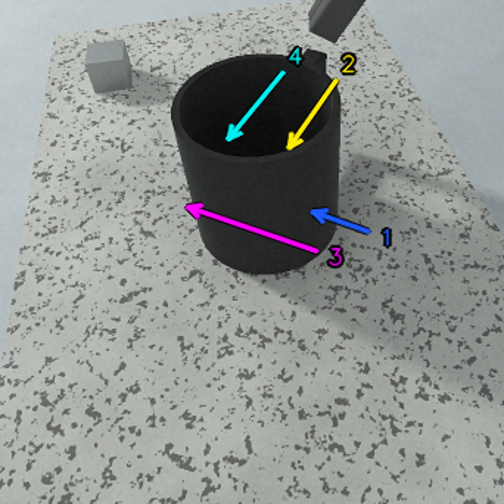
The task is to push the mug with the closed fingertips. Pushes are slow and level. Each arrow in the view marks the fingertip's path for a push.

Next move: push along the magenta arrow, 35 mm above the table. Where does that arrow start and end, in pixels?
From [316, 250] to [188, 207]

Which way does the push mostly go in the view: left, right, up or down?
left

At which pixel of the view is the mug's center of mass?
[269, 165]

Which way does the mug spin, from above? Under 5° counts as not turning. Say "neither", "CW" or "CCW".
CW
